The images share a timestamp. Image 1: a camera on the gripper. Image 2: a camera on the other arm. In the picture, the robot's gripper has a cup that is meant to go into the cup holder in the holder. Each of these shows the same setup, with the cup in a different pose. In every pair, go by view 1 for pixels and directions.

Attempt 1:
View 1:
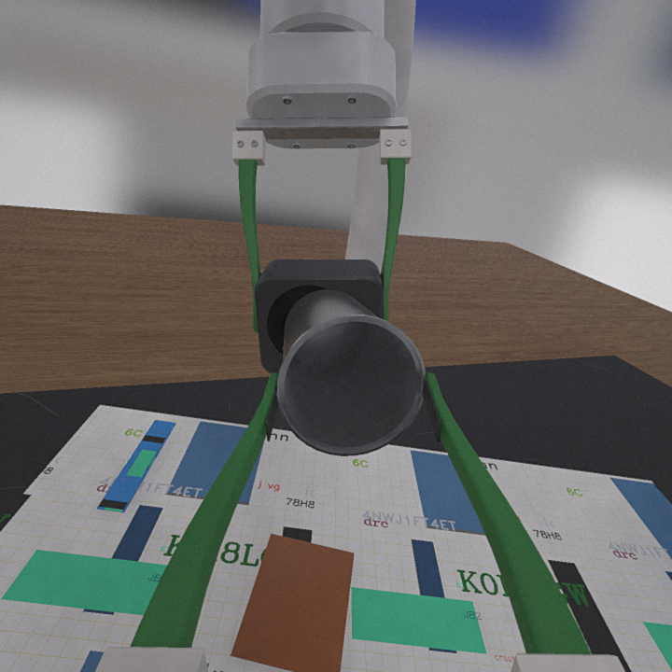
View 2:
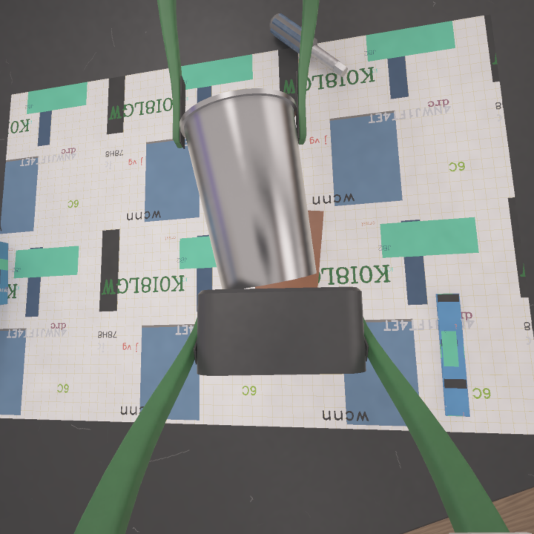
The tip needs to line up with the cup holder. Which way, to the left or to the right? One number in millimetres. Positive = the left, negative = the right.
8.7

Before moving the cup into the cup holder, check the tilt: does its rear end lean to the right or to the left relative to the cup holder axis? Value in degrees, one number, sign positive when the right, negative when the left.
8
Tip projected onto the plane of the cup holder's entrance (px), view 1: (327, 327)

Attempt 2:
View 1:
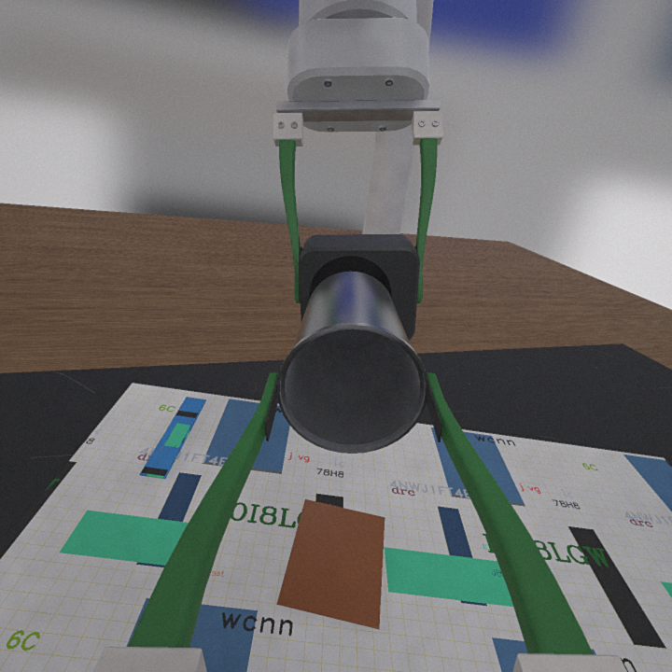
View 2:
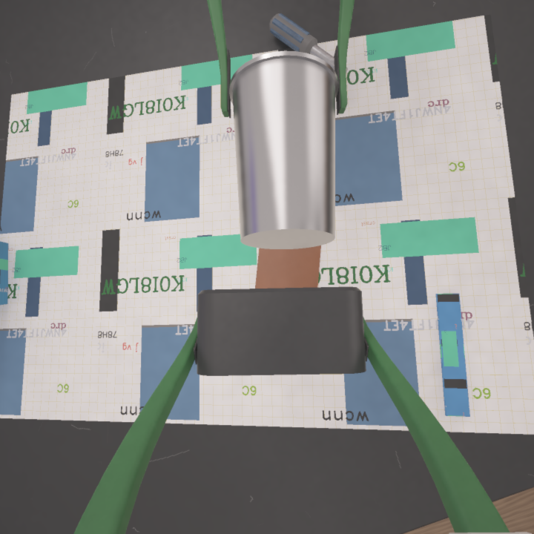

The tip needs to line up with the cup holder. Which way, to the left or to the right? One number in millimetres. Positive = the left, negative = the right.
0.0

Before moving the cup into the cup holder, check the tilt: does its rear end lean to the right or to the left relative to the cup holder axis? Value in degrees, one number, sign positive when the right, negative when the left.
0

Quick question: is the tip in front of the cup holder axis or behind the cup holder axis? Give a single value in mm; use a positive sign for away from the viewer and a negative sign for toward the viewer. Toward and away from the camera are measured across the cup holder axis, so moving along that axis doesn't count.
0.0
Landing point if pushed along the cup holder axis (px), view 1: (350, 296)
